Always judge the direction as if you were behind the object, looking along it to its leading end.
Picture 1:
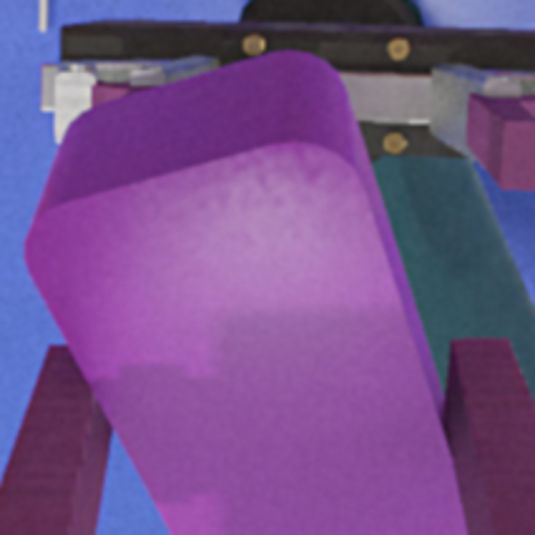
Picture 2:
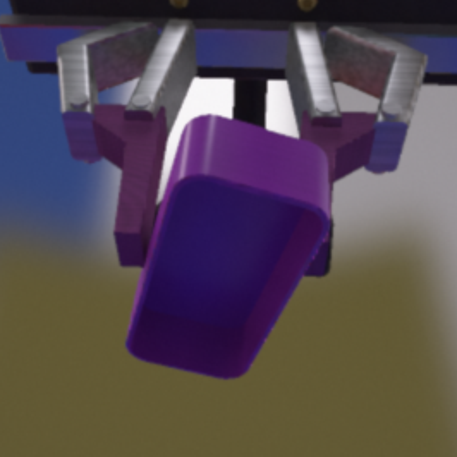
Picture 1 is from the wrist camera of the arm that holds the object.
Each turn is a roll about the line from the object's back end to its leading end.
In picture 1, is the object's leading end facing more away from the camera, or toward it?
away
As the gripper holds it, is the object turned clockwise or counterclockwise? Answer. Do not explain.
counterclockwise
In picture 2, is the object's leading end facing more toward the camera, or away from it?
toward
